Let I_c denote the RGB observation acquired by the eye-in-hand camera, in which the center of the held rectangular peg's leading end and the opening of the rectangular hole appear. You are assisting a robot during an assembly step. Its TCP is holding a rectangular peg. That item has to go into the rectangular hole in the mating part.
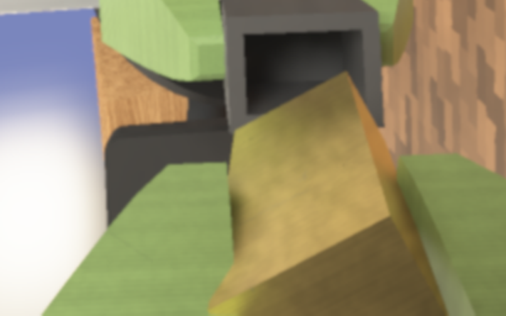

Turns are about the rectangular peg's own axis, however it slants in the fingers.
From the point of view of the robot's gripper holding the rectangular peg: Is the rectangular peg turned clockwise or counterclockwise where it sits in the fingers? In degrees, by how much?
Counterclockwise, 27°
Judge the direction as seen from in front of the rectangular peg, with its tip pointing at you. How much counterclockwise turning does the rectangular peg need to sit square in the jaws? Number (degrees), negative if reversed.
27
